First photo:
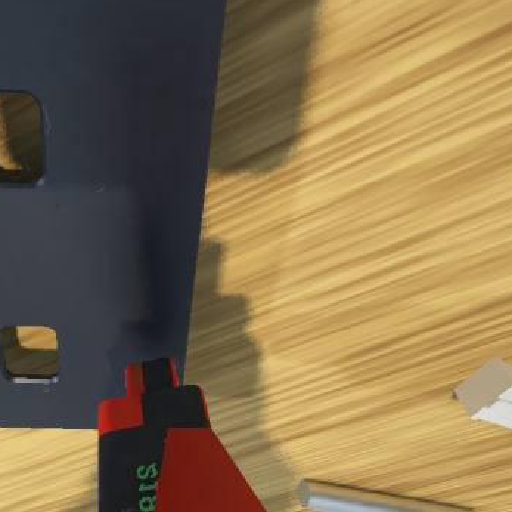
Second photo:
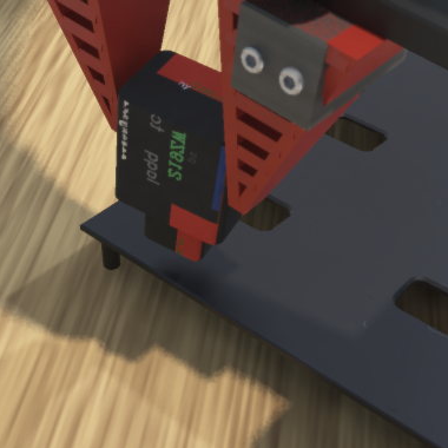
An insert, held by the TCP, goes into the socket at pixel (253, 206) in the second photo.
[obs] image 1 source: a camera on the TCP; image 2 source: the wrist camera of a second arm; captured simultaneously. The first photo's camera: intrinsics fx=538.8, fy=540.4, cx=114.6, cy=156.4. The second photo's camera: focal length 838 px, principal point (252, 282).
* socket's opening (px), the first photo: (29, 355)
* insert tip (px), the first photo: (155, 387)
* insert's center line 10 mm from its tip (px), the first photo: (159, 423)
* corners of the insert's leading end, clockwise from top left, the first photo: (125, 364), (171, 356), (183, 408), (139, 416)
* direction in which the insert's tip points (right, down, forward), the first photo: [-0.02, -0.38, 0.92]
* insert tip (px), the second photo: (180, 236)
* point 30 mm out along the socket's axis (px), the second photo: (259, 115)
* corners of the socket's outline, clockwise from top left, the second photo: (211, 202), (241, 181), (294, 209), (265, 232)
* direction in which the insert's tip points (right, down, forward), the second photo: [-0.15, 0.62, 0.77]
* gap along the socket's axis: 7.6 mm
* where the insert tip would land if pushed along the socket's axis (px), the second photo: (180, 258)
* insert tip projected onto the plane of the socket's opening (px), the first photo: (153, 359)
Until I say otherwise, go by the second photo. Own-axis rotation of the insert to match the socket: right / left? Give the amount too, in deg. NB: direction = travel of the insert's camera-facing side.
13° left
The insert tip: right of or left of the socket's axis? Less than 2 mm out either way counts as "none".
left
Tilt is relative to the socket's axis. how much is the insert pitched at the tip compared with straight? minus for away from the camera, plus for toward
-8°
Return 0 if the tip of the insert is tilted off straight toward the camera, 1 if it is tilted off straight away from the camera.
1
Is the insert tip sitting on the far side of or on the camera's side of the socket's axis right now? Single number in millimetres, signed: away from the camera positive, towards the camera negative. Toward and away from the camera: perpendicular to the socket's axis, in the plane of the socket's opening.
-23.4
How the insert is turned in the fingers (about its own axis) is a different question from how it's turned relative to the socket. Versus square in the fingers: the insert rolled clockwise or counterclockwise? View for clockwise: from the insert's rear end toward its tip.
counterclockwise
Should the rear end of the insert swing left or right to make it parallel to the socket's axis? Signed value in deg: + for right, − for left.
-5
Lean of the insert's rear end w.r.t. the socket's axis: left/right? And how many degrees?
5° right
